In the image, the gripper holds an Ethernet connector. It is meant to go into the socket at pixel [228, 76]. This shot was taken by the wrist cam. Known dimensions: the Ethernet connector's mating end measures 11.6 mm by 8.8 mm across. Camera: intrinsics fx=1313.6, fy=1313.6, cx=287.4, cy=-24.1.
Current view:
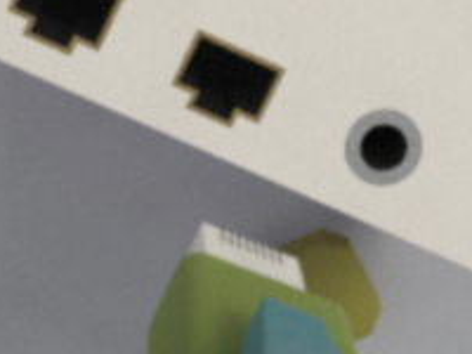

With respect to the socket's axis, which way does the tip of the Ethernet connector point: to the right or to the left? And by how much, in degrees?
1° right

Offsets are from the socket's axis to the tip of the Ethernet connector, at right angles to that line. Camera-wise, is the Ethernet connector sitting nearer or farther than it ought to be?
farther

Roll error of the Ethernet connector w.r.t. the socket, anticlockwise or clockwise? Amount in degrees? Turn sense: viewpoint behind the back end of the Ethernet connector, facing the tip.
2° anticlockwise
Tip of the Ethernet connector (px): [238, 265]
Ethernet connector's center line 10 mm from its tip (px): [243, 303]
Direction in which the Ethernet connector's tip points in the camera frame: [-0.10, -0.18, 0.98]
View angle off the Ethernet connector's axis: 23°

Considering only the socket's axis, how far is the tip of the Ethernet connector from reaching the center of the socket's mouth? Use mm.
Hard to tell when looking along the axis: roughly 33 to 52 mm. A look from the side would settle it.
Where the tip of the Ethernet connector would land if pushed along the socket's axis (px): [217, 156]
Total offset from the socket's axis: 11.8 mm
